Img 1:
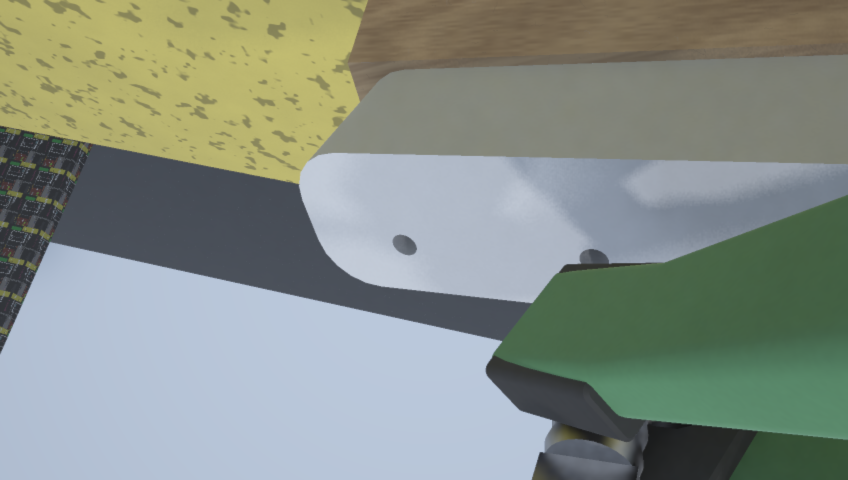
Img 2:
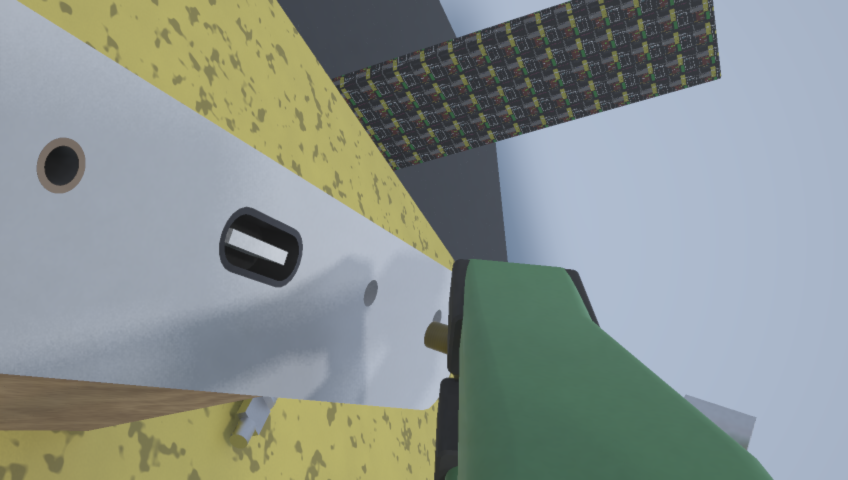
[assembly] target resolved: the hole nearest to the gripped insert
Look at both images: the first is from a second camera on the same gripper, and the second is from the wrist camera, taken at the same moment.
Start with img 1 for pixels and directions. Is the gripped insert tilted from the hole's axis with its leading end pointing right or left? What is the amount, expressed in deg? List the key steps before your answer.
Leading end at (624, 319)
20 mm back along its center line: (601, 418)
If it were straight, that would be at (594, 419)
The difference has a component of 6.3 px right
At about 7.49 px/mm, that's 6.3 / 7.49 = 0.8 mm
Its tail end leans asin(0.8 / 20) = 2° that way, so its leading end points left
Answer: Left, 2 degrees

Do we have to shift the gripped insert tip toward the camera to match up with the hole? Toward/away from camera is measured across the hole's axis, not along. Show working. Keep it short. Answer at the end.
Img 1: leading end at (624, 319), hole at (594, 260)
Img 2: leading end at (430, 334), hole at (370, 293)
Let g be the gap along the axis, d the offset away from img 1's camera, and s the offset to the right in img 1
s ≈ 7.7 mm
In img 1 it looks 7.2 mm out along the axis: 0.69 g + 0.73 d - 0.03 s = 7.2
In img 2 it looks 3.9 mm across the axis (down is positive): -0.93 d - 0.36 s = 3.9
Solving: g = 18.4 mm, d = -7.2 mm
Answer: No

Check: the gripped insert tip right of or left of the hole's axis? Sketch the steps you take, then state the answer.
Leading end at (624, 319), hole at (594, 260)
Gap along the axis ≈ 18.4 mm
Pushed straight in, it lands at (646, 245)
Its miss has a component of 44.8 px right
Scale that way ≈ 5.78 px/mm
Offset = 44.8 / 5.78 = 7.8 mm
Answer: Right

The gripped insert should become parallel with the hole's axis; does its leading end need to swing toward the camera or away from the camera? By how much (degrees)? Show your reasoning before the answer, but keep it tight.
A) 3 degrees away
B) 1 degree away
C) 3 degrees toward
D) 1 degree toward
If it were straight, the gripped insert would be seen about 47° from end-on
It's seen about 44° from end-on
Its tail end leans 47 - 44 = 3° toward the camera, so its leading end points away from the camera
Answer: C
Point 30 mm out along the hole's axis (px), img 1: (548, 384)
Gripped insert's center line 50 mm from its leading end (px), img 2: (723, 433)
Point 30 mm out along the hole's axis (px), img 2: (512, 334)
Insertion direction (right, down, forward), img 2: [-0.89, -0.22, 0.39]
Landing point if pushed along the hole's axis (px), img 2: (342, 307)
